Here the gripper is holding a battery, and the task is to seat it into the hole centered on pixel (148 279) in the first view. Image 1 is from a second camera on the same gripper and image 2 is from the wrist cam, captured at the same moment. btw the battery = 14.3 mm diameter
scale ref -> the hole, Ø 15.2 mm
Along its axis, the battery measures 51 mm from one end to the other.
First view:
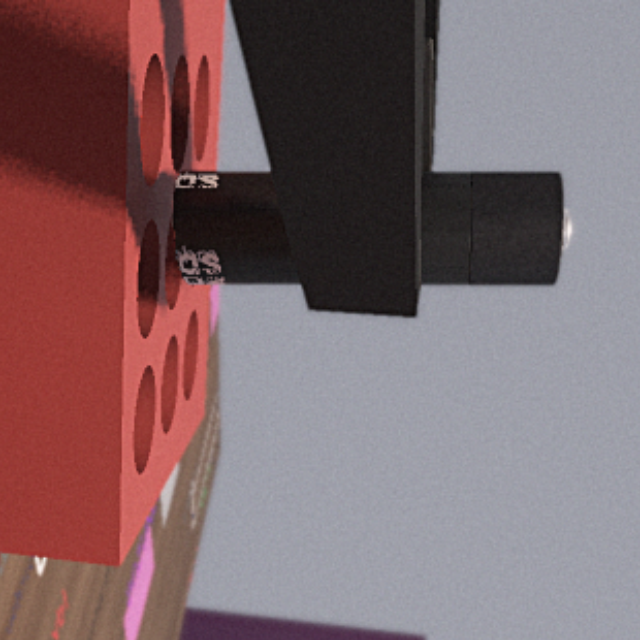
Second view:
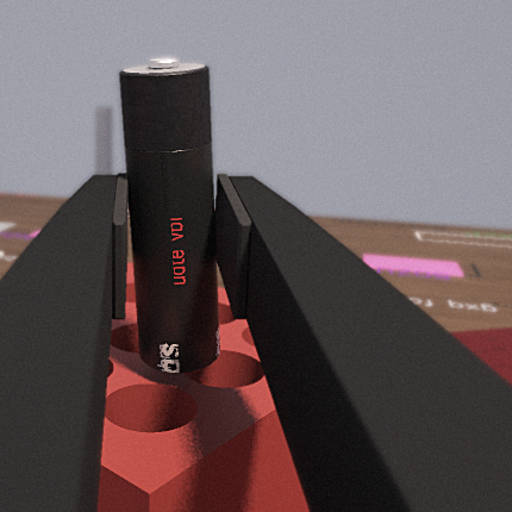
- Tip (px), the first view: [183, 228]
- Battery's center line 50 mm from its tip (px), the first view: [558, 229]
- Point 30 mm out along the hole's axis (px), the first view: [374, 310]
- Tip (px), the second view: [179, 352]
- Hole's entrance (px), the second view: [222, 367]
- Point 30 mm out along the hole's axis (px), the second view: [227, 203]
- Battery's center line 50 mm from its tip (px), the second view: [163, 67]
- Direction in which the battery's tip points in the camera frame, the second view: [0.06, 0.96, 0.25]
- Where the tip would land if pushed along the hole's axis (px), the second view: [179, 370]
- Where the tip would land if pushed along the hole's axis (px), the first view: [157, 225]

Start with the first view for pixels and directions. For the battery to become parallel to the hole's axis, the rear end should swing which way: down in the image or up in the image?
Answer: Down

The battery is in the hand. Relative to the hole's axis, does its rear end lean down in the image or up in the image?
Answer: Up

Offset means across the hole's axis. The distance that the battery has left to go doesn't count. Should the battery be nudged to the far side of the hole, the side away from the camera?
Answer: No

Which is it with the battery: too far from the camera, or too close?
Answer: Too far from the camera, 3.6 mm.

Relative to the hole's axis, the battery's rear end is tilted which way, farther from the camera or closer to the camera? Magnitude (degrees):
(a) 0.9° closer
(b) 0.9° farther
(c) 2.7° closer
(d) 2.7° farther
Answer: c

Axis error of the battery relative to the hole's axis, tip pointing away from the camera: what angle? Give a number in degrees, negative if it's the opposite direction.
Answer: 2.7

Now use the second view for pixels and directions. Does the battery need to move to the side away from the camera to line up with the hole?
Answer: Yes

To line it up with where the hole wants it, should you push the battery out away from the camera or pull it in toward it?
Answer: Push out
